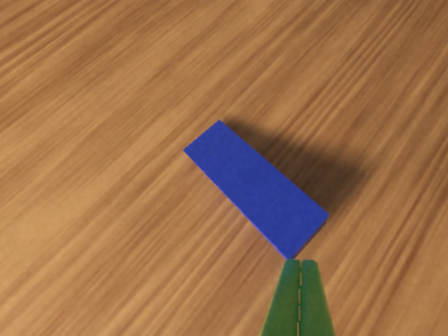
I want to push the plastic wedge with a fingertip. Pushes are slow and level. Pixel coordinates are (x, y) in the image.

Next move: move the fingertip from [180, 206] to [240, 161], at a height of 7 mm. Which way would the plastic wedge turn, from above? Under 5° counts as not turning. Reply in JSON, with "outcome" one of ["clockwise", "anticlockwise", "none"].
{"outcome": "clockwise"}
